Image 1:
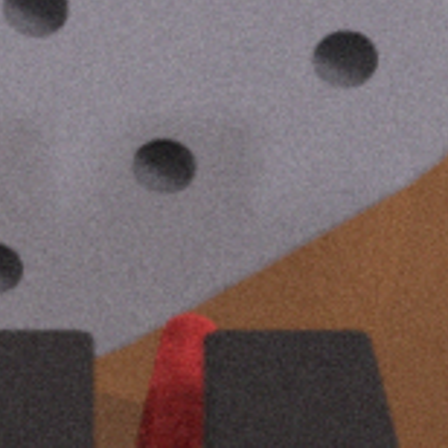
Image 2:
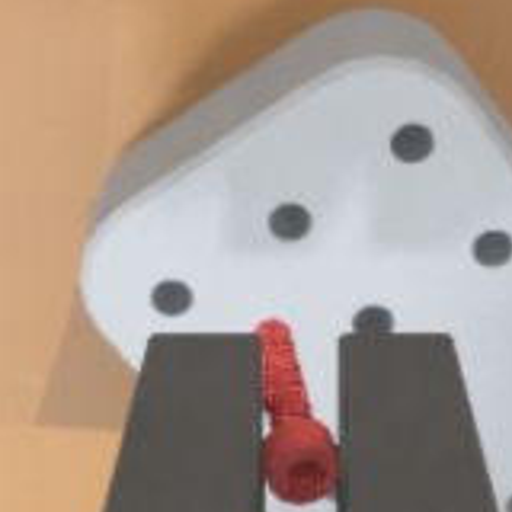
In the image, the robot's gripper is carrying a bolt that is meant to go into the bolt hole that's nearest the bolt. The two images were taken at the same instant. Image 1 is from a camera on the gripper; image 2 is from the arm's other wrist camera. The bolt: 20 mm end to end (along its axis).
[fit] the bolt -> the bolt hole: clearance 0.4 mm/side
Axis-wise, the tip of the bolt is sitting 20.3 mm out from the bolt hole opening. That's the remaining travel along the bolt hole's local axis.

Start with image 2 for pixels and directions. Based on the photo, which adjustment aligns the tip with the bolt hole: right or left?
Right

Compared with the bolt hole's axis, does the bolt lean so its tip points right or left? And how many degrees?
Left, 7.2°

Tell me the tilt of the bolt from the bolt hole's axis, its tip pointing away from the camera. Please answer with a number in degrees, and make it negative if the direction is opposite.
1.8
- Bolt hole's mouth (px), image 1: (164, 166)
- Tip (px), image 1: (191, 336)
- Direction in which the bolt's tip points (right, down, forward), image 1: [0.16, -0.37, 0.92]
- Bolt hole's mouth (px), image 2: (290, 222)
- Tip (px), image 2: (271, 335)
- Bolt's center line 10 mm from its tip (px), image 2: (286, 401)
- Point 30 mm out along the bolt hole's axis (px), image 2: (299, 402)
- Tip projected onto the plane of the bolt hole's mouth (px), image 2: (268, 222)
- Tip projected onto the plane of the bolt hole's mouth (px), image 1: (194, 167)
